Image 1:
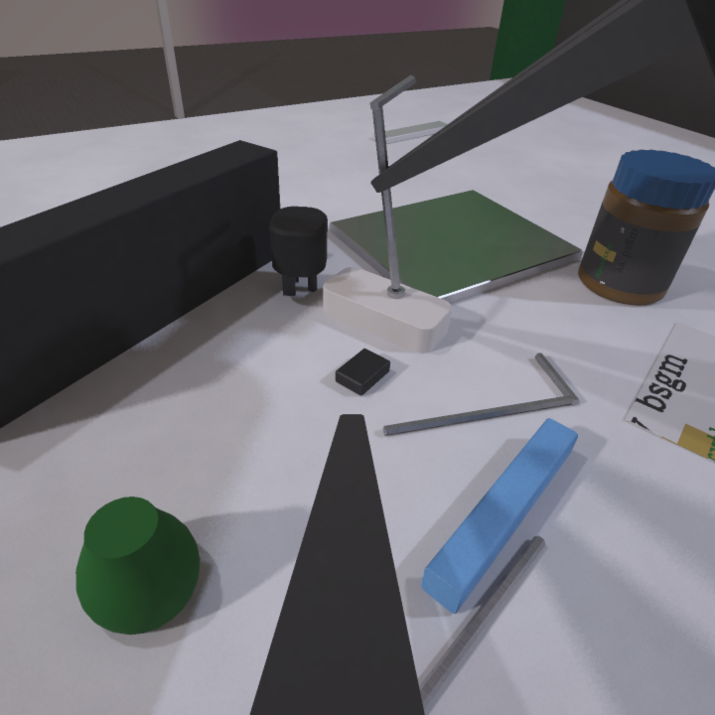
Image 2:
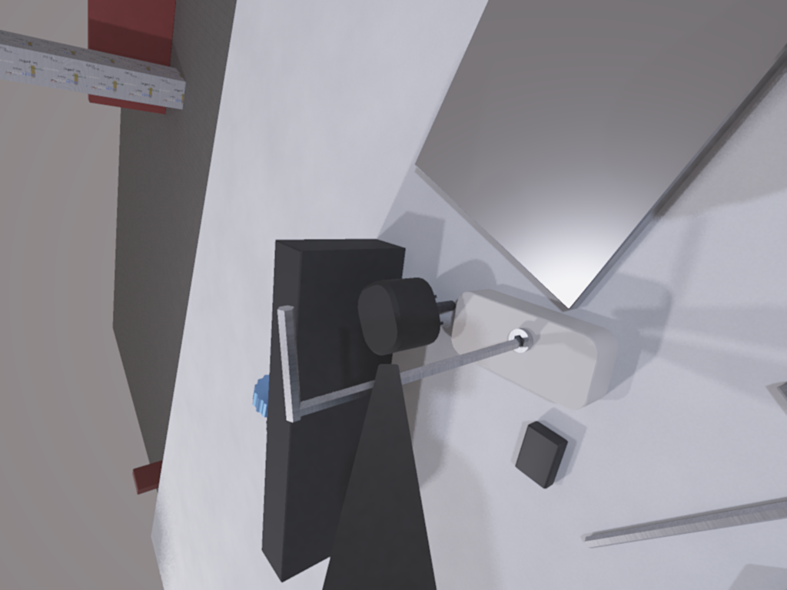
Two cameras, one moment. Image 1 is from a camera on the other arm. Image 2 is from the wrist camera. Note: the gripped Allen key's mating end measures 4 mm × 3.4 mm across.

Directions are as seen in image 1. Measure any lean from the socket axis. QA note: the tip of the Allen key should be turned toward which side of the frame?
Left
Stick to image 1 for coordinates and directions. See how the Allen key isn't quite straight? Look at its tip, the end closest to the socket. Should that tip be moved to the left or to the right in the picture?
Left
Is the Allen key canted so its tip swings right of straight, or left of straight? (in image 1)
Right
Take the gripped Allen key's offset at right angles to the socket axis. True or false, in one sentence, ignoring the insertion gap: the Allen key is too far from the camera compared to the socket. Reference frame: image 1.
False, it is not too far from the camera.
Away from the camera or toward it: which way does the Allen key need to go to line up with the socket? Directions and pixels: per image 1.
away
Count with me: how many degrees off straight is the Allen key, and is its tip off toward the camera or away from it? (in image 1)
2.6 degrees, away from the camera.
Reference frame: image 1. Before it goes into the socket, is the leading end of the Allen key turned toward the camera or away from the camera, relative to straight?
away
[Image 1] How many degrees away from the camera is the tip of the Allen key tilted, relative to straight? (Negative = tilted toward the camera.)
2.6°
